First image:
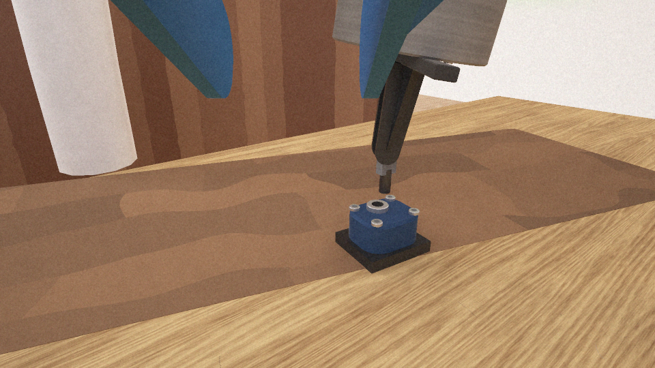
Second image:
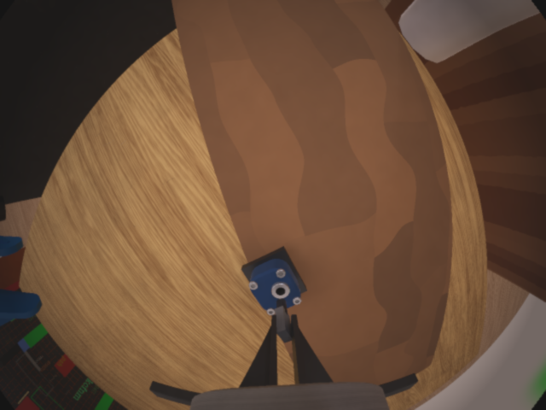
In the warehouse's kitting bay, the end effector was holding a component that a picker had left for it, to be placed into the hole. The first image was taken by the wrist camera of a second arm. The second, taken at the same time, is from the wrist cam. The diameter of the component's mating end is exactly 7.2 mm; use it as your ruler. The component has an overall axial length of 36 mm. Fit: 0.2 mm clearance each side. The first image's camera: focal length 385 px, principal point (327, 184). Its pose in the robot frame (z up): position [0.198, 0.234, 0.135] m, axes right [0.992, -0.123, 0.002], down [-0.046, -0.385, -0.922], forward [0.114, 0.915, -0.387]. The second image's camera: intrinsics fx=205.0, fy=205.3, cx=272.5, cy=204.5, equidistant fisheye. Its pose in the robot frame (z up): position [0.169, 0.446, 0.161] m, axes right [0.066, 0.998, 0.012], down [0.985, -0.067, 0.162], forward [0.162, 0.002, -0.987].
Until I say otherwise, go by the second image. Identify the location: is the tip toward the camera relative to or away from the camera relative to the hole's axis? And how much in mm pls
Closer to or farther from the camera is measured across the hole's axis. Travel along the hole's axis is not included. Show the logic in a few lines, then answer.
The second image: tip at (281, 302), hole at (280, 291)
The first image: tip at (384, 191), hole at (377, 204)
Let g be the gap along the axis, d the offset away from the second image's camera, and s the offset to the right in the second image
s ≈ -0.3 mm
In the second image it looks 7.9 mm out along the axis: 0.55 g + 0.83 d = 7.9
In the first image it looks 7.9 mm out along the axis: 0.9 g + 0.12 d + 0.41 s = 7.9
Solving: g = 8.4 mm, d = 4.0 mm
Answer: away, 4.0 mm
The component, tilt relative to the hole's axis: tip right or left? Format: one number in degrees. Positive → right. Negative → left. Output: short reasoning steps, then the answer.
Tip at (281, 302)
30 mm back along its center line: (284, 330)
If it were straight, that would be at (283, 329)
The difference has a component of 0.8 px right
At about 1.66 px/mm, that's 0.8 / 1.66 = 0.5 mm
Its rear end leans asin(0.5 / 30) = 1° that way, so its tip points left
Answer: -1
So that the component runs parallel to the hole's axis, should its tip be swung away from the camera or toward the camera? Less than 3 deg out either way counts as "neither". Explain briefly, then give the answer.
Tip at (281, 302)
30 mm back along its center line: (284, 330)
If it were straight, that would be at (283, 329)
The difference has a component of 0.5 px away from the camera
At about 1.12 px/mm, that's 0.5 / 1.12 = 0.4 mm
Its rear end leans asin(0.4 / 30) = 1° that way, so its tip points toward the camera
Answer: neither
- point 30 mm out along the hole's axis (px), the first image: (380, 159)
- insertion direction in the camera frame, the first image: [0.00, 0.92, 0.39]
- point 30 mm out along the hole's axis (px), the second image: (282, 316)
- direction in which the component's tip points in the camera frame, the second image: [-0.03, -0.17, 0.98]
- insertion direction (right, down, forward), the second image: [-0.01, -0.16, 0.99]
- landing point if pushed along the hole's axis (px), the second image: (280, 295)
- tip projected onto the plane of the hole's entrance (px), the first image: (383, 203)
